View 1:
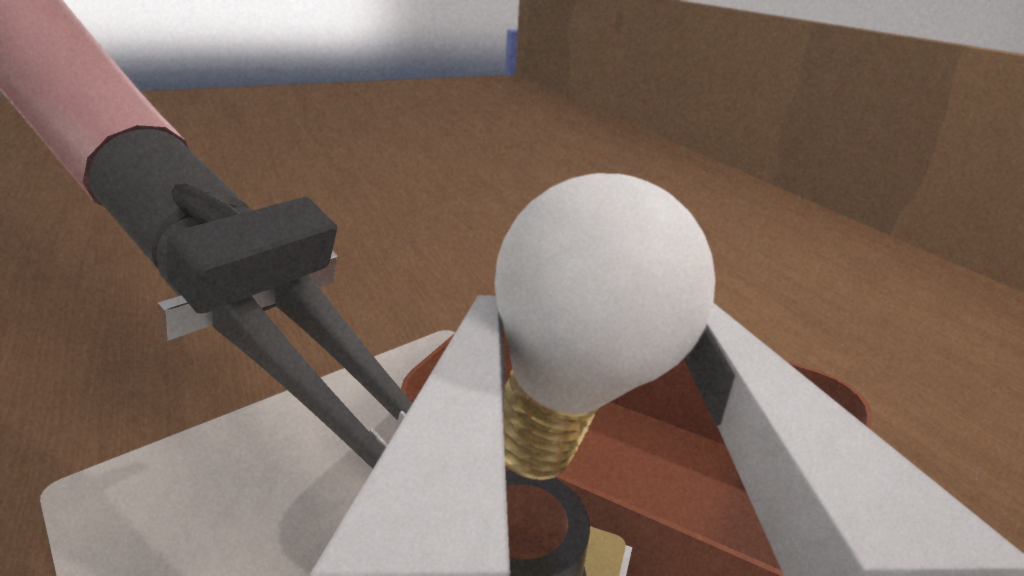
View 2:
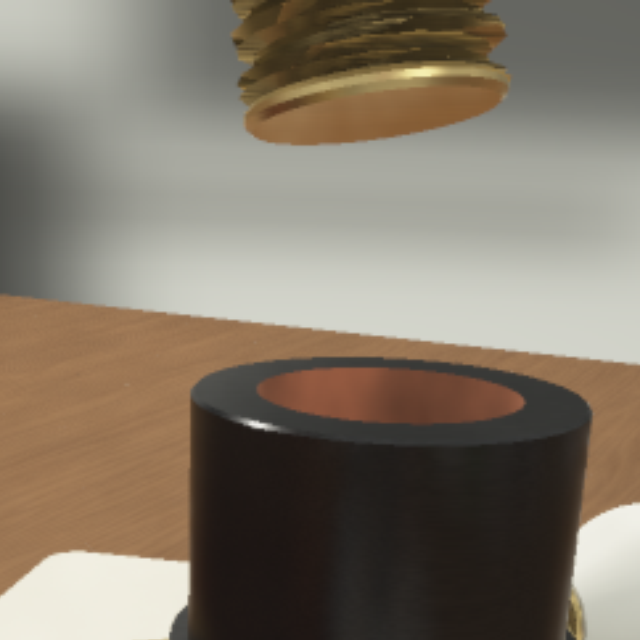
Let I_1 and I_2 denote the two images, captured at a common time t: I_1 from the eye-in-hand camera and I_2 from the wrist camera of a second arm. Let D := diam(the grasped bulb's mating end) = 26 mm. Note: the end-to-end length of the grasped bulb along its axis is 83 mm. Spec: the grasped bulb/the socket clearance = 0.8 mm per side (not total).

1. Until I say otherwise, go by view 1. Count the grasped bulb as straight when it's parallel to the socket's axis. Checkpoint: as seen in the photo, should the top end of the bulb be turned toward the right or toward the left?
left
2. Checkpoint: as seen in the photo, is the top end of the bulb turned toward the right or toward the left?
right
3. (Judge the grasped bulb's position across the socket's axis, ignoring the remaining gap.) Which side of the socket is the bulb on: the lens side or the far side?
the far side
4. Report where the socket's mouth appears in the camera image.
(523, 519)
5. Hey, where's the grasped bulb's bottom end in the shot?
(528, 446)
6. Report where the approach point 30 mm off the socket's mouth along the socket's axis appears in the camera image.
(529, 447)
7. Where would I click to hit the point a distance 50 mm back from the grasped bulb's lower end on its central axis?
(591, 307)
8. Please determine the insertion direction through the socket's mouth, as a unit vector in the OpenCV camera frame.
[-0.05, 0.86, 0.51]
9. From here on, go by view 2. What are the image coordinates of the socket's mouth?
(389, 393)
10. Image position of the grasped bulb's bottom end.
(376, 117)
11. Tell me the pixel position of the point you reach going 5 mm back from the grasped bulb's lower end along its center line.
(370, 62)
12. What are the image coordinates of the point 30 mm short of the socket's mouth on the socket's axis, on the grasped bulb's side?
(410, 79)
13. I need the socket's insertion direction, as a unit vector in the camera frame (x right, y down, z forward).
[-0.03, 0.93, 0.37]
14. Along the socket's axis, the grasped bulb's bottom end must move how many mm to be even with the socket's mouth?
26.5 mm
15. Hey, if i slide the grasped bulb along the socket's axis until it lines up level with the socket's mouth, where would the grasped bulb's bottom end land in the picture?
(360, 397)
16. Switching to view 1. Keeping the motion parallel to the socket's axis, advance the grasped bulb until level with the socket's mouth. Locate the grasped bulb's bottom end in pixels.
(523, 508)
